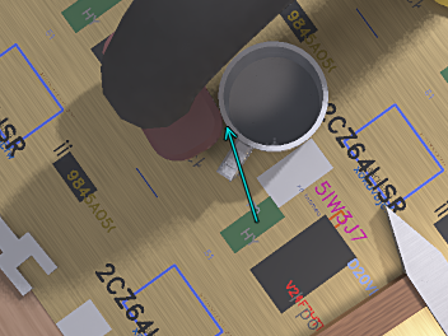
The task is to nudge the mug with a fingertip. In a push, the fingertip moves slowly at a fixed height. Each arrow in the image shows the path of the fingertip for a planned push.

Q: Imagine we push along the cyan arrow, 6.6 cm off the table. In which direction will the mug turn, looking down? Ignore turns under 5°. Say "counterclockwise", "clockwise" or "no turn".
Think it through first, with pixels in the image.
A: The push goes from [256, 221] to [227, 128].
In the image, it goes mostly up.
The center of mass is at [269, 107].
The push's line passes left of the center of mass.
Pushing up, left of the center of mass, turns it clockwise.
Answer: clockwise
